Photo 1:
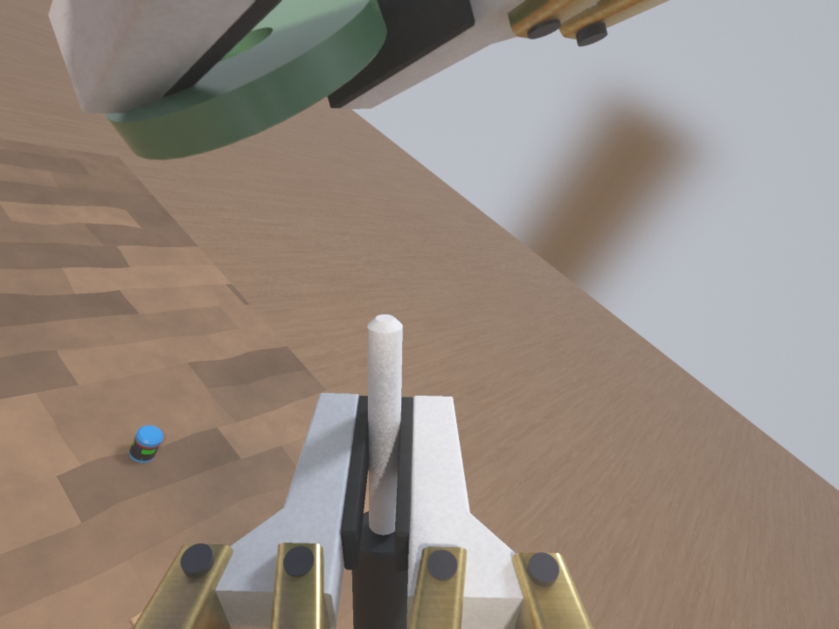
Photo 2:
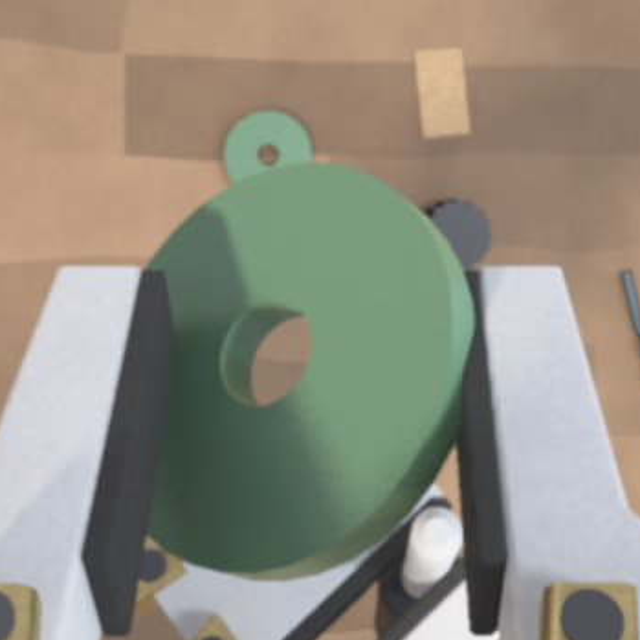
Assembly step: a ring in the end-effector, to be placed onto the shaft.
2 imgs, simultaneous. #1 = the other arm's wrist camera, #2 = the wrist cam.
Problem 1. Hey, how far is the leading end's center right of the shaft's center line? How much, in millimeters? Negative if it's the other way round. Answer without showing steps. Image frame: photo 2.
-16.1
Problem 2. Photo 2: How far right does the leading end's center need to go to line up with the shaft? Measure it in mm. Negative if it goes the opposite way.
16.1
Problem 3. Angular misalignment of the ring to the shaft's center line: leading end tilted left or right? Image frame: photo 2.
Right
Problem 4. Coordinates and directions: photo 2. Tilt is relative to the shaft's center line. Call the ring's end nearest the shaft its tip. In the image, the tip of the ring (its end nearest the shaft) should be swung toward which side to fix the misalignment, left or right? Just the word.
left
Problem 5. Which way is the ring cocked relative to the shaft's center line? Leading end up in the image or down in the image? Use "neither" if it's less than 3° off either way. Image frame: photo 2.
neither
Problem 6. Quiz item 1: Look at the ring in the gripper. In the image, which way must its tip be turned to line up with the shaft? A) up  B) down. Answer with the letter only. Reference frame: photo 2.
A
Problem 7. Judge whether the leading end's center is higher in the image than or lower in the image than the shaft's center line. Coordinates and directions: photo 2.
Higher
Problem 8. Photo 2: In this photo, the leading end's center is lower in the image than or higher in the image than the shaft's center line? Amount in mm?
Higher, 9.9 mm
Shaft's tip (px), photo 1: (384, 318)
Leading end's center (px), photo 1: (258, 82)
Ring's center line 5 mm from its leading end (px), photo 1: (239, 48)
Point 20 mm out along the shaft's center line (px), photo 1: (385, 208)
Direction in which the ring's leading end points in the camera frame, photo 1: [0.32, 0.68, 0.66]
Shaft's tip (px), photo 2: (437, 531)
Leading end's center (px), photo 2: (294, 367)
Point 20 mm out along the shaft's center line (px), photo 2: (447, 504)
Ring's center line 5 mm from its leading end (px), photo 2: (267, 352)
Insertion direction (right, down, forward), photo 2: [-0.01, 0.48, 0.88]
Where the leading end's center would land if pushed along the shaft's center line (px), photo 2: (311, 450)
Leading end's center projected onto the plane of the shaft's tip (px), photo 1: (277, 328)
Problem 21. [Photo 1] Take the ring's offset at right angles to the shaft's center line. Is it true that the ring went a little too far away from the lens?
No
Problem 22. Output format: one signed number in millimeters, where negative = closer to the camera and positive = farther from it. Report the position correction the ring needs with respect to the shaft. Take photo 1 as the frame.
2.8
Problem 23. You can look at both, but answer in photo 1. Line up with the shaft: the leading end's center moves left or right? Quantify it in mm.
Right, 18.7 mm
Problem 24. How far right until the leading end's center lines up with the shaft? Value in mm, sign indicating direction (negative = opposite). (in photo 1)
18.7
